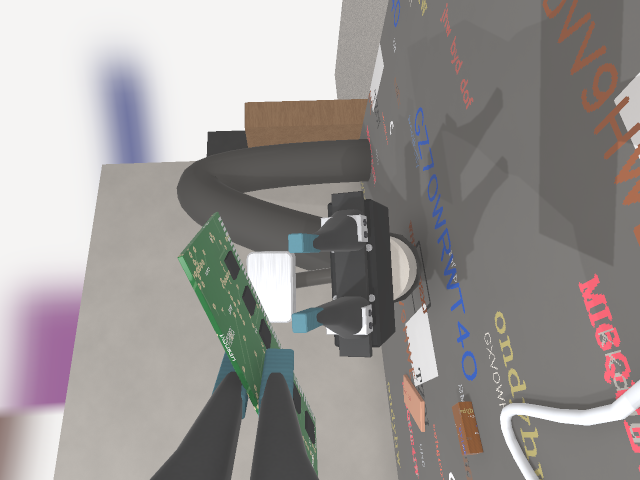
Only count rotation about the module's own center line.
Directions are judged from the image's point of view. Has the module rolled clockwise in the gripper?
No

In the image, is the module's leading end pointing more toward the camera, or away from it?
Away

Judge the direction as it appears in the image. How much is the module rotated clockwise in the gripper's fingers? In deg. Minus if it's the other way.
-25
